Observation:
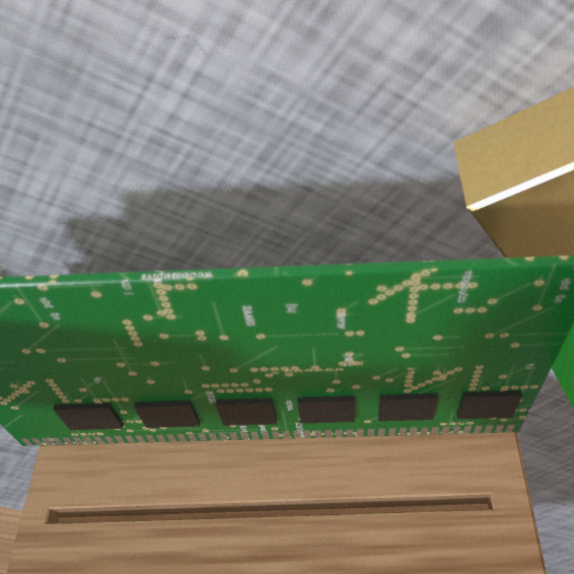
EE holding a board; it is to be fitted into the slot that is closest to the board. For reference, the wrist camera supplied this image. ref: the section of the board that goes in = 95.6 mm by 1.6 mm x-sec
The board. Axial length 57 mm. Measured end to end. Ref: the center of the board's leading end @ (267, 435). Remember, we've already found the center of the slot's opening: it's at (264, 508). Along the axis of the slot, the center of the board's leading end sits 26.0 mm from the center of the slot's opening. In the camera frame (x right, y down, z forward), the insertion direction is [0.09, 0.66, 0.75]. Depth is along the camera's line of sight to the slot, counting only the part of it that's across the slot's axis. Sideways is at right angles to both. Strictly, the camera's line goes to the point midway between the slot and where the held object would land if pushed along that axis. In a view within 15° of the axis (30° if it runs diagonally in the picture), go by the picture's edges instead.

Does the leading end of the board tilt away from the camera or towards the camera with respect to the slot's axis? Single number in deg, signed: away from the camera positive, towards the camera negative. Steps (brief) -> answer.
Leading end at (267, 435)
50 mm back along its center line: (232, 299)
If it were straight, that would be at (219, 281)
The difference has a component of 21.4 px towards the camera
At about 5.74 px/mm, that's 21.4 / 5.74 = 3.7 mm
Its back end leans asin(3.7 / 50) = 4° that way, so its leading end points away from the camera
So: +4
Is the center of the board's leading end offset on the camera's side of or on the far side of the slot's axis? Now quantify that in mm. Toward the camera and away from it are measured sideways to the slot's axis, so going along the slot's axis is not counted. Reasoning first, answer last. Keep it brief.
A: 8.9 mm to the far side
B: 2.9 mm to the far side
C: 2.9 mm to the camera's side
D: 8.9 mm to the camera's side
Leading end at (267, 435), slot at (264, 508)
Gap along the axis ≈ 26.0 mm
Pushed straight in, it lands at (283, 486)
Its miss has a component of 13.3 px away from the camera
Scale that way ≈ 4.52 px/mm
Offset = 13.3 / 4.52 = 2.9 mm
So: B
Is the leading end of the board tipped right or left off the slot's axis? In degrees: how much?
1 degree left
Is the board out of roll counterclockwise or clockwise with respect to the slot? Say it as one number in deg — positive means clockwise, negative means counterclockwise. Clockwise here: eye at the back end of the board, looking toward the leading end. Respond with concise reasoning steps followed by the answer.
Across its leading end, its midline runs from (36, 442) to (504, 428)
Matched to the slot, that would run from (36, 441) to (505, 429)
So it's rolled about 0°
So: 0
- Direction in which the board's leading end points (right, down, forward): [0.05, 0.61, 0.79]
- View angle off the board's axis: 22 degrees
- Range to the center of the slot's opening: 16.4 cm
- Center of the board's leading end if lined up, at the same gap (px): (245, 459)
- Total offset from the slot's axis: 6.1 mm
